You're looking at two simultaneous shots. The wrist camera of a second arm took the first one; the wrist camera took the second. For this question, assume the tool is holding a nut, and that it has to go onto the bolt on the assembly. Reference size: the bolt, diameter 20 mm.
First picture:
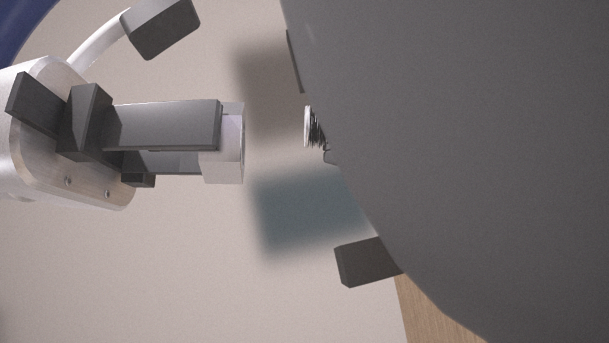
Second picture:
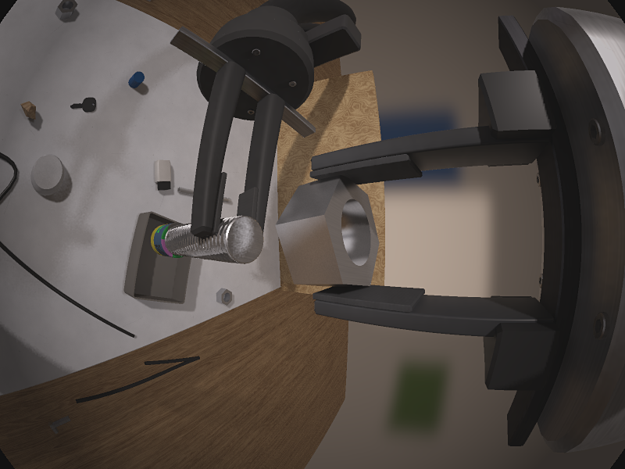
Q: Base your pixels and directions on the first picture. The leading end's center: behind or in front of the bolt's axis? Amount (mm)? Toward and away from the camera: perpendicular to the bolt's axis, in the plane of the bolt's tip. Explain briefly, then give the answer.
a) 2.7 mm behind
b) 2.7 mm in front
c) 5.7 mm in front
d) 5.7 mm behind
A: The first picture: leading end at (243, 142), bolt at (304, 127)
The second picture: leading end at (313, 238), bolt at (246, 239)
Let g be the gap along the axis, d the offset away from the first picture's camera, and s the offset downward in the first picture
s ≈ 7.2 mm
In the first picture it looks 27.1 mm out along the axis: 1.0 g + 0.03 d = 27.1
In the second picture it looks -0.1 mm across the axis (down is positive): 0.94 d + 0.34 s = -0.1
Solving: g = 27.2 mm, d = -2.7 mm
So: b

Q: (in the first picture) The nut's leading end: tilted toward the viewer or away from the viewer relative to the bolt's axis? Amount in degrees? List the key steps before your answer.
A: If it were straight, the nut would be seen about 100° from end-on
It's seen about 94° from end-on
Its back end leans 100 - 94 = 6° toward the viewer, so its leading end points away from the viewer
So: away, 6°

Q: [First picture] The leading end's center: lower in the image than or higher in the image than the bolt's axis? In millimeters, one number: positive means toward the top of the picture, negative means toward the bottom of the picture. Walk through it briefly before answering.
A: Leading end at (243, 142), bolt at (304, 127)
Gap along the axis ≈ 27.3 mm
Pushed straight on, it lands at (304, 143)
Its miss has a component of 16.1 px toward the bottom of the picture
Scale that way ≈ 2.24 px/mm
Offset = 16.1 / 2.24 = 7.2 mm
So: -7.2
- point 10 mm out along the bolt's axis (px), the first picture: (282, 126)
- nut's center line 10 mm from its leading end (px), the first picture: (221, 142)
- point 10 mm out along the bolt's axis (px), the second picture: (262, 239)
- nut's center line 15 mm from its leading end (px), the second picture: (352, 232)
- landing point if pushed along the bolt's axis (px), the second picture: (261, 239)

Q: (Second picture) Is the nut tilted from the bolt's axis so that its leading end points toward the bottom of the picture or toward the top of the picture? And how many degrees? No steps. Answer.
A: down, 6°

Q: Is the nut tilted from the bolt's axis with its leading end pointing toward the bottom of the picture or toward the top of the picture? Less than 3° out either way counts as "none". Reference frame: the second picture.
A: down

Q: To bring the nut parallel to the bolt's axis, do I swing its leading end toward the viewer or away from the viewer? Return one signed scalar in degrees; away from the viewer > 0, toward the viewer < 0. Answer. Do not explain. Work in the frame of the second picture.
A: 1

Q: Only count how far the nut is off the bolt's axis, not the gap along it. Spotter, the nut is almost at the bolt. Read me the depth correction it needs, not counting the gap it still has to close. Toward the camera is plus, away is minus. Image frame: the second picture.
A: +7.7 mm

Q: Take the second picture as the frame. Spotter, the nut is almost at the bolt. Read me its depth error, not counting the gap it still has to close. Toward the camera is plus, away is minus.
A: -7.7 mm
